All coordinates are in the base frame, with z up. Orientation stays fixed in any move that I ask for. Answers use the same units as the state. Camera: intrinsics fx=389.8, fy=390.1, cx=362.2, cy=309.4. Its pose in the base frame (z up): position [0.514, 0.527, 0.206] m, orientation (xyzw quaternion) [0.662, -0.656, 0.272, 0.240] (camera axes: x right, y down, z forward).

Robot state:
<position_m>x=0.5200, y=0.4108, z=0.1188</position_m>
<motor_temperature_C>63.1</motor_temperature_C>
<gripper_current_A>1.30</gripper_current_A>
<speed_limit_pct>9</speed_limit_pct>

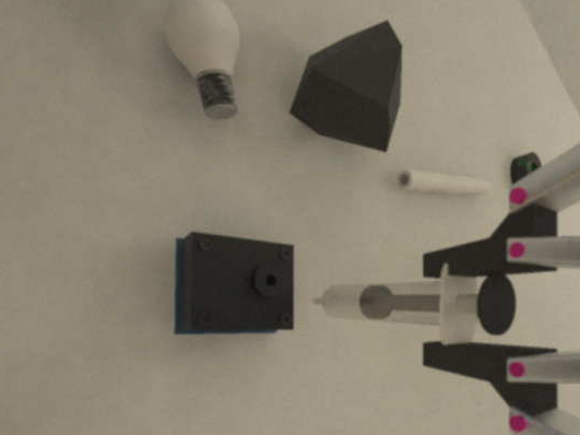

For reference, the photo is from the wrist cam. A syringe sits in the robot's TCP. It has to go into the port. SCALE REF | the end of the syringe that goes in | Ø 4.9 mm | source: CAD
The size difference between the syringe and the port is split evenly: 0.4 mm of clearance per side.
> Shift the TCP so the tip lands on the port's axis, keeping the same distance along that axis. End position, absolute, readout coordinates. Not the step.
x=0.5295, y=0.4361, z=0.1163
